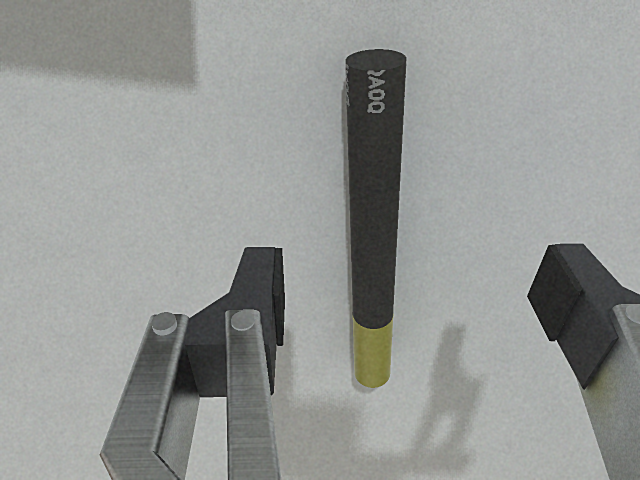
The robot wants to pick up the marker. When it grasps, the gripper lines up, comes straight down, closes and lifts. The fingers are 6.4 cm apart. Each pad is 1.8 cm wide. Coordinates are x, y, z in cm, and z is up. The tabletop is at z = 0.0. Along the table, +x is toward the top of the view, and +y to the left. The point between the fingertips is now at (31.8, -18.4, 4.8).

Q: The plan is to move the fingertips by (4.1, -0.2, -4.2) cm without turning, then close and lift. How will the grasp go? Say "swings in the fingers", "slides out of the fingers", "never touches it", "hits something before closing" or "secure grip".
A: secure grip

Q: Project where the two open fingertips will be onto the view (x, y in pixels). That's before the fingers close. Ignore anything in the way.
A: (288, 50) and (528, 50)

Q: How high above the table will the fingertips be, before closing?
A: 0.6 cm

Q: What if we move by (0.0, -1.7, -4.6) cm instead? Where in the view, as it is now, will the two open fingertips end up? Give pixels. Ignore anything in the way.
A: (341, 174) and (535, 173)
